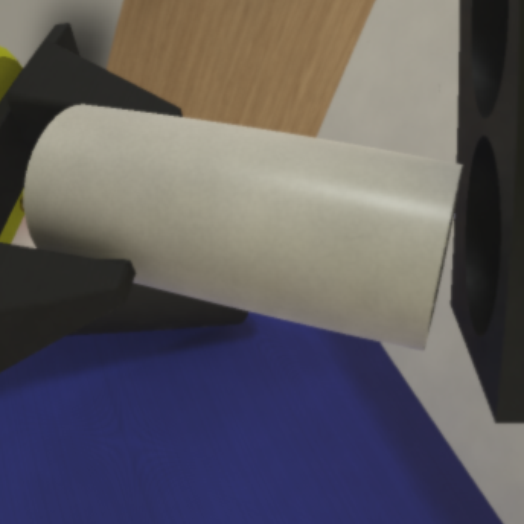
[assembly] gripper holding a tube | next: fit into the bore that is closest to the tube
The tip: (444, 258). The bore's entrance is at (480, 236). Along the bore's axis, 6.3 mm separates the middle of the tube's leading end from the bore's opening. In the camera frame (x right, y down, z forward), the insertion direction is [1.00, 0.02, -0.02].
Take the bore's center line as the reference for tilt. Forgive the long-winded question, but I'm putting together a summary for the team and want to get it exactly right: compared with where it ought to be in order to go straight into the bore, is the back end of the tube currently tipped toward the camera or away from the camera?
Away
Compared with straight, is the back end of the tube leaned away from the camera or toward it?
Away from the camera
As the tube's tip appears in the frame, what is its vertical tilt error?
Tip tilted down
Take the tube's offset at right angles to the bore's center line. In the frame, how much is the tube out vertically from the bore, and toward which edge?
4 mm, toward the bottom edge
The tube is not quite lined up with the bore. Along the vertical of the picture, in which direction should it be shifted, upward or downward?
Upward
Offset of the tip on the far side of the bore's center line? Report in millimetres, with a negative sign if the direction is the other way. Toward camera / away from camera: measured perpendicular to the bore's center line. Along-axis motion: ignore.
6
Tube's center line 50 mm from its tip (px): (215, 211)
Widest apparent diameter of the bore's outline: 200 px
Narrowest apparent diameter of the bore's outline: 35 px
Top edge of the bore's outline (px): (480, 137)
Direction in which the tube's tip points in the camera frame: [0.97, 0.20, -0.14]
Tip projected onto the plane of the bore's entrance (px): (474, 258)
